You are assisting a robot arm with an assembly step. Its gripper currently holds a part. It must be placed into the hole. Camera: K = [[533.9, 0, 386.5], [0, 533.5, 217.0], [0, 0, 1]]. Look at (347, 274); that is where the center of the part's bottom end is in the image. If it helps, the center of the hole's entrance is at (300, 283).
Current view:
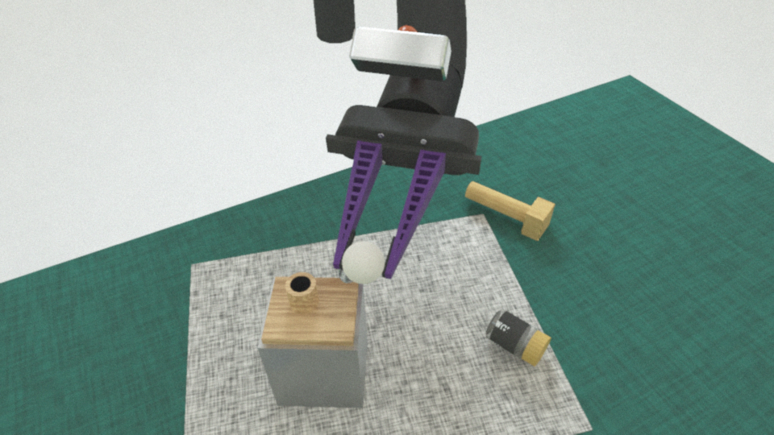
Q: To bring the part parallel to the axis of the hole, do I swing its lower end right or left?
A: right
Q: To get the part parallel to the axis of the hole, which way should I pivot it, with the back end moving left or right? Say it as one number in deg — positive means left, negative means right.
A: +20
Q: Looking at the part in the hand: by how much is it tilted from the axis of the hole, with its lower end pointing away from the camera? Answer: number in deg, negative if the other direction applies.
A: +28
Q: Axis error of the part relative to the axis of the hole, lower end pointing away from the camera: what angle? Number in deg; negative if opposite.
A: +28
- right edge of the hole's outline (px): (310, 282)
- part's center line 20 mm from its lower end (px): (357, 266)
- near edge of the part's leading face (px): (346, 283)
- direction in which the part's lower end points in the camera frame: [-0.41, 0.33, 0.85]
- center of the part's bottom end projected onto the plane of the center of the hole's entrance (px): (347, 280)
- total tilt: 34°
